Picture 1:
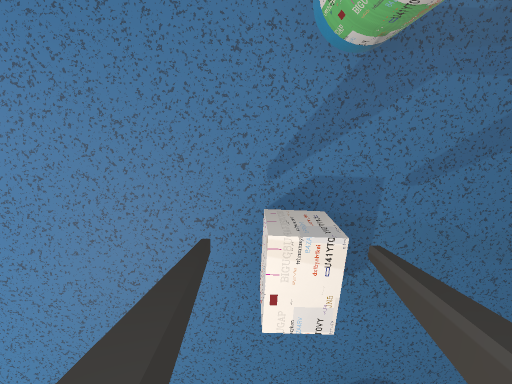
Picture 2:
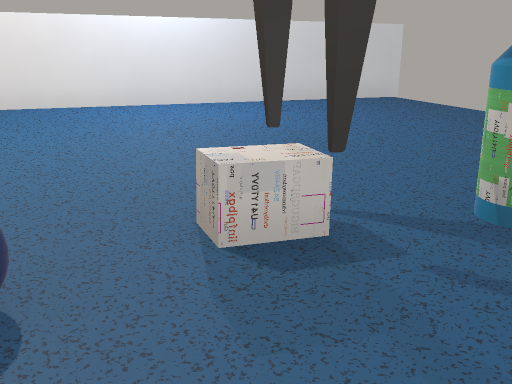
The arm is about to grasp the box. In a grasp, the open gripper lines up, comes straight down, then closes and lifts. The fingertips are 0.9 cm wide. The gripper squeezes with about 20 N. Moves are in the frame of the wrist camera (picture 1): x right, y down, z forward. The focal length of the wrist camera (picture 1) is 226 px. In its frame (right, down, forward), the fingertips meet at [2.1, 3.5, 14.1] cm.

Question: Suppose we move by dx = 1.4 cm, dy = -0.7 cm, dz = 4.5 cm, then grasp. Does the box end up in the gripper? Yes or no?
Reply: Yes
